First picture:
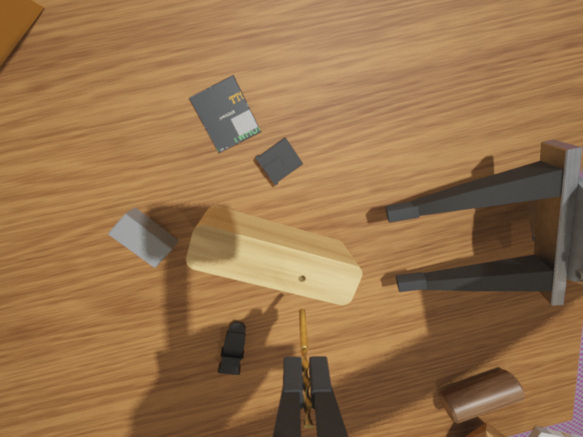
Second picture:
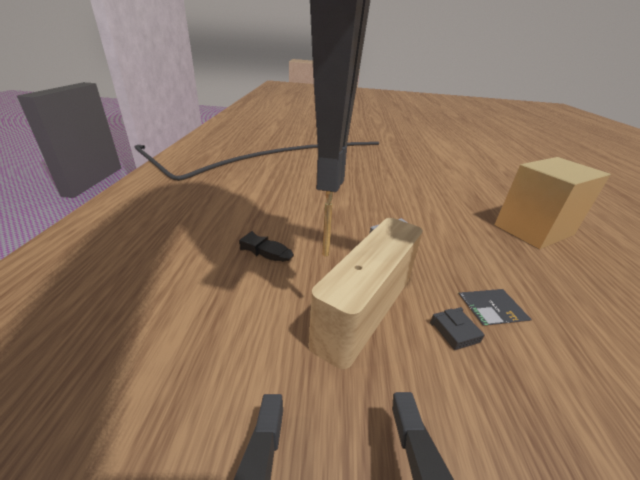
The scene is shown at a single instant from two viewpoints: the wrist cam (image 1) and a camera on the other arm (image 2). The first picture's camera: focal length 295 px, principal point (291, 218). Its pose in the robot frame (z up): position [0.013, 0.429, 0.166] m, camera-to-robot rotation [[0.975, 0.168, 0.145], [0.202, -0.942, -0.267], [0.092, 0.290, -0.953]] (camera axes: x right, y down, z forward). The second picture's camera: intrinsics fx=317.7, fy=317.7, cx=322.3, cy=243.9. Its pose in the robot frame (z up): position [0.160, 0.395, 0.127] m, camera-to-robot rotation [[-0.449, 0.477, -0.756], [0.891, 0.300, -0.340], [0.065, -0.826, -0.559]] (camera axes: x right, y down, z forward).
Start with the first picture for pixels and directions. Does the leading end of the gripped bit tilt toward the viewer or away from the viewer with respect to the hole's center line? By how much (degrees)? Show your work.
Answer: If it were straight, the gripped bit would be seen about 35° from end-on
It's seen about 37° from end-on
Its tail end leans 37 - 35 = 2° away from the viewer, so its leading end points toward the viewer
Final answer: toward, 2°
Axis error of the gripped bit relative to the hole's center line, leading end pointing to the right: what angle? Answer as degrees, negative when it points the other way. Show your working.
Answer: Leading end at (302, 310)
50 mm back along its center line: (307, 402)
If it were straight, that would be at (320, 397)
The difference has a component of 14.1 px to the left
At about 2.93 px/mm, that's 14.1 / 2.93 = 4.8 mm
Its tail end leans asin(4.8 / 50) = 6° that way, so its leading end points to the right
Final answer: 6
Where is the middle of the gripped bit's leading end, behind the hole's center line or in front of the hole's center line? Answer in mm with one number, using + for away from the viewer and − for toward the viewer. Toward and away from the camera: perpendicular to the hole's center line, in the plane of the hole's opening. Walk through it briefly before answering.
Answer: The first picture: leading end at (302, 310), hole at (302, 279)
The second picture: leading end at (325, 255), hole at (358, 267)
Let g be the gap along the axis, d the offset away from the first picture's camera, and s the offset to the right in the first picture
s ≈ -3.6 mm
In the first picture it looks 15.1 mm out along the axis: 0.49 g + 0.87 d + 0.02 s = 15.1
In the second picture it looks 3.1 mm out along the axis: 0.8 g - 0.09 d - 0.6 s = 3.1
Solving: g = 2.9 mm, d = 15.8 mm
Final answer: 15.8
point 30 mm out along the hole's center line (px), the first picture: (311, 315)
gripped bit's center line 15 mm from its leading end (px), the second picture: (327, 226)
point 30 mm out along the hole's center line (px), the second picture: (367, 210)
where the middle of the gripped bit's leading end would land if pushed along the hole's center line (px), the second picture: (325, 259)
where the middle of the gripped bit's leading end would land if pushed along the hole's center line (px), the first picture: (301, 307)
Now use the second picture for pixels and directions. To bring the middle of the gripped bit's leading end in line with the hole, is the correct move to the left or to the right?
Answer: right
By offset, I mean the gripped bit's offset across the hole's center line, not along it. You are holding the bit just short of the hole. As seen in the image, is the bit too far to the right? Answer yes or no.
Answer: No
